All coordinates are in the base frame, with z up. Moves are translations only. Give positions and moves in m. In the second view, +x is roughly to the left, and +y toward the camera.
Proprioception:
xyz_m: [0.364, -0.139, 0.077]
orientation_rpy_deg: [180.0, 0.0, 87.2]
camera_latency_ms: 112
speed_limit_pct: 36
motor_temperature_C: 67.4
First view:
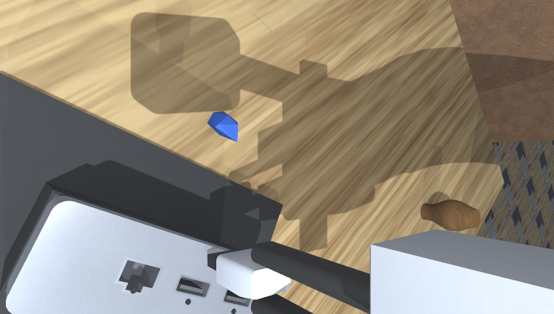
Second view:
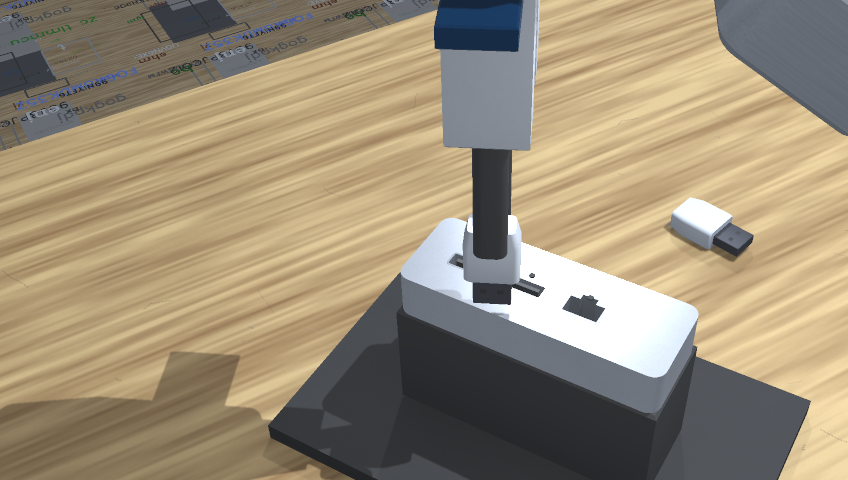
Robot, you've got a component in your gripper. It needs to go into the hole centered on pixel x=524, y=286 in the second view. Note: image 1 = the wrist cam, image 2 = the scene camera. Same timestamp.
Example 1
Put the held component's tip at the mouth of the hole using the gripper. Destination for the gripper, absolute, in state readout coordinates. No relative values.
[0.354, -0.149, 0.074]
